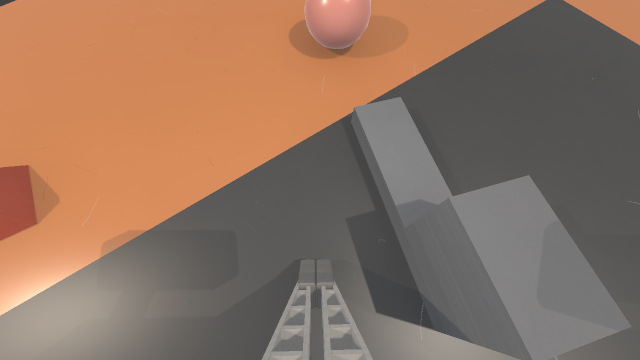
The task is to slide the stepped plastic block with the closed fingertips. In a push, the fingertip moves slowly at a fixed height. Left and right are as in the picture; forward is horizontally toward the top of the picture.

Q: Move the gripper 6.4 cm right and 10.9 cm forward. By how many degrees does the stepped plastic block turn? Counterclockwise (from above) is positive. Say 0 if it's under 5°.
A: -26

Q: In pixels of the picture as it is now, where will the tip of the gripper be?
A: [408, 105]
